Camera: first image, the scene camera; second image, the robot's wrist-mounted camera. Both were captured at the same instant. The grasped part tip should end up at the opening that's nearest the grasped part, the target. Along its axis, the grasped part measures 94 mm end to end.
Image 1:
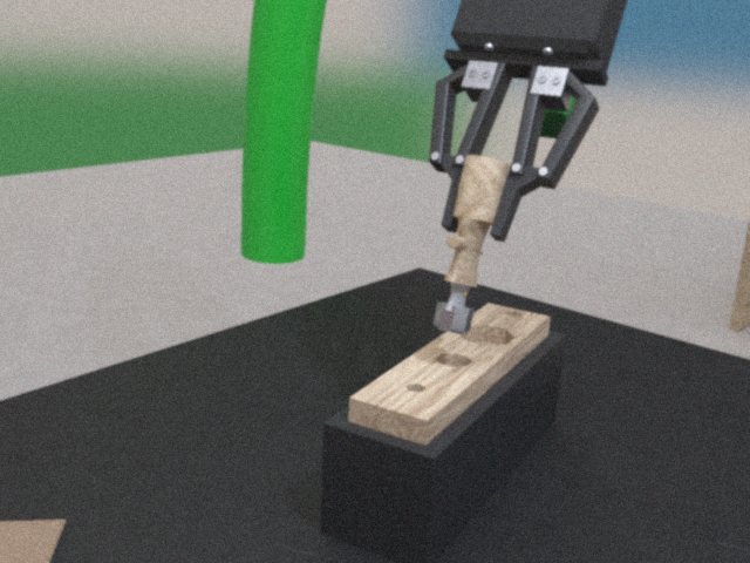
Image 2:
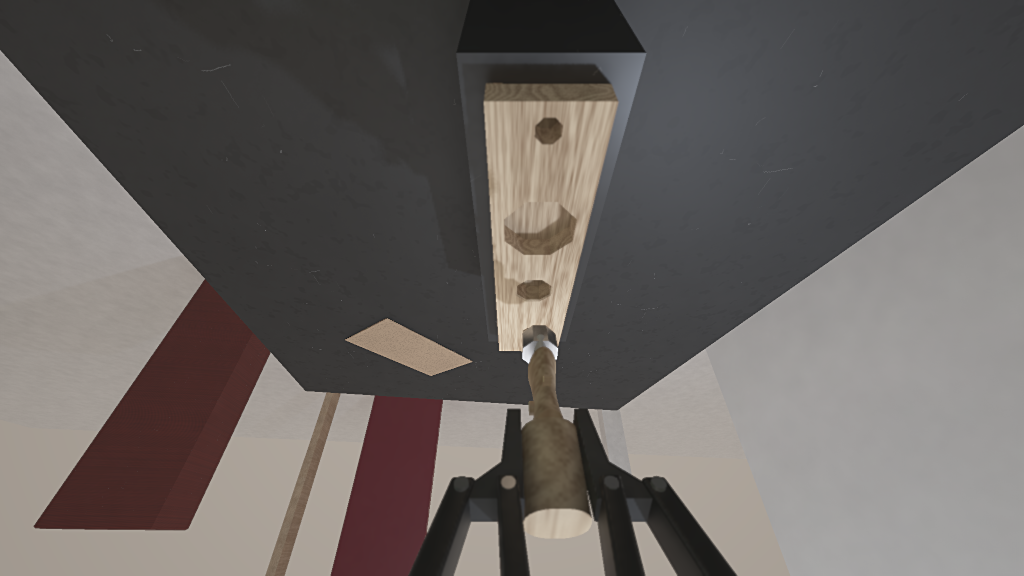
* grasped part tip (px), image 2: (538, 335)
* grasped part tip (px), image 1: (450, 331)
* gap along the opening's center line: 21 mm
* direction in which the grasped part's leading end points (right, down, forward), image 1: [-0.21, 0.98, 0.02]
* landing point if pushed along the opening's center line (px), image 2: (536, 304)
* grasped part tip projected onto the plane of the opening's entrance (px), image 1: (447, 368)
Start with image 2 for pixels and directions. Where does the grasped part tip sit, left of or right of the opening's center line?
right
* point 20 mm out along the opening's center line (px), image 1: (456, 325)
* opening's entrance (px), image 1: (453, 359)
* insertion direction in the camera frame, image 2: [0.00, -0.81, 0.59]
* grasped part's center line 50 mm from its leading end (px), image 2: (546, 411)
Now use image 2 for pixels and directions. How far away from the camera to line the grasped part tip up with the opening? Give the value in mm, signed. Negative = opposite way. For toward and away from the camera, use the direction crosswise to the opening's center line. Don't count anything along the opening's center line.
-14
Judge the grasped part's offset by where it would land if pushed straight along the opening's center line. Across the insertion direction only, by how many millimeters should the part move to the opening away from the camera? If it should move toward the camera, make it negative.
-14 mm
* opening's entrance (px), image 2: (533, 291)
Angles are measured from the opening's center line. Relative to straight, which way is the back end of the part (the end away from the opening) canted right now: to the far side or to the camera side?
Camera side
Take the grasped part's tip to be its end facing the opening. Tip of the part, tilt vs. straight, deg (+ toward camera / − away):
-19°
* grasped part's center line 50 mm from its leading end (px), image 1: (470, 240)
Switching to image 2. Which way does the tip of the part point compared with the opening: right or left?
Left
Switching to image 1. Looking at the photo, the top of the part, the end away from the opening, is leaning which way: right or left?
right
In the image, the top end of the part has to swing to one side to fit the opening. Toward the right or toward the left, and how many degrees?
Toward the left, 8°
